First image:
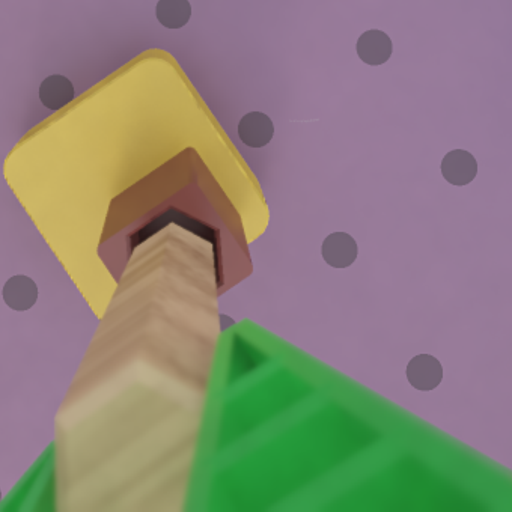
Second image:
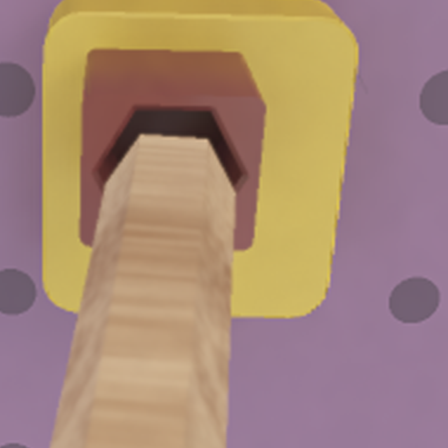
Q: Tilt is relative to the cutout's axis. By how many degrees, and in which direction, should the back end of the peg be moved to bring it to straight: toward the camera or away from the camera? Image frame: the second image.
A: 10°, toward the camera

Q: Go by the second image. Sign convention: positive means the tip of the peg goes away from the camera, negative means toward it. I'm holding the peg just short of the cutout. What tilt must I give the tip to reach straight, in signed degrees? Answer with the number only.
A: 10

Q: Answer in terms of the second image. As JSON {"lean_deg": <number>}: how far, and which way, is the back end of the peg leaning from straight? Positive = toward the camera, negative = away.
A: {"lean_deg": -10}

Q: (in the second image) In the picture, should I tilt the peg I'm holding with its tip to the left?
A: Yes

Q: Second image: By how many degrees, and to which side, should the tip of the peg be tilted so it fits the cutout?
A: 7° to the left

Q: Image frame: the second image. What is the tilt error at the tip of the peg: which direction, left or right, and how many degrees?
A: Right, 7°
